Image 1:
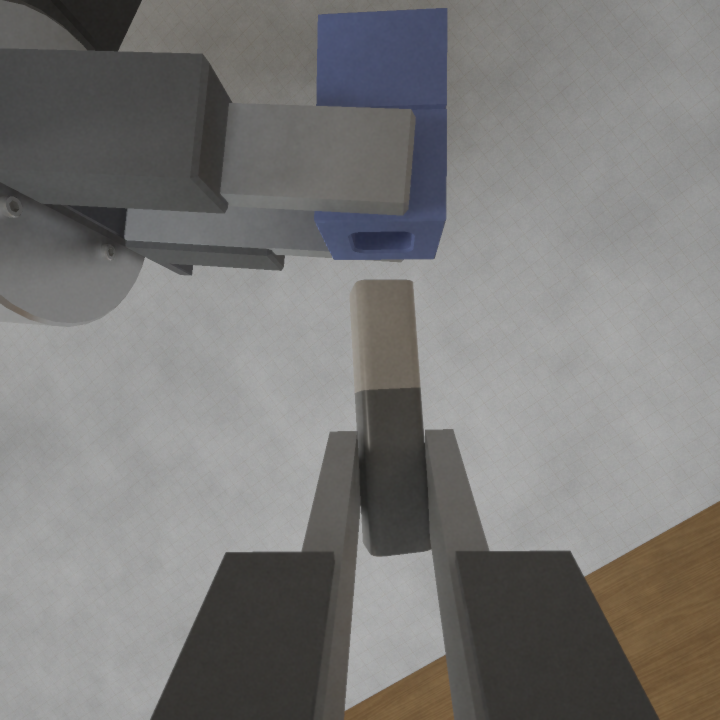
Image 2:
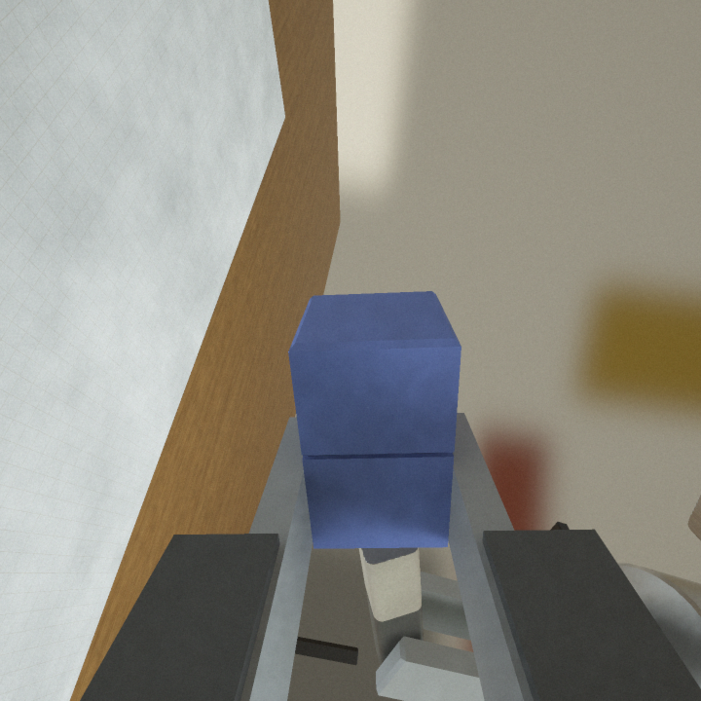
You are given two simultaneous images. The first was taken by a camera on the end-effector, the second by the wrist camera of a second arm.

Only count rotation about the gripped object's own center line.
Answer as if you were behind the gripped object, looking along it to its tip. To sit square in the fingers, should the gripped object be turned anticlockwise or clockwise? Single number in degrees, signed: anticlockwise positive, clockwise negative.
14
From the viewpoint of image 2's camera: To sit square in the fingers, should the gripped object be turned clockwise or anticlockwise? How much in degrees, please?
clockwise, 14°
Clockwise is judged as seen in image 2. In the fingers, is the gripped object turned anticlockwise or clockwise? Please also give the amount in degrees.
anticlockwise, 14°
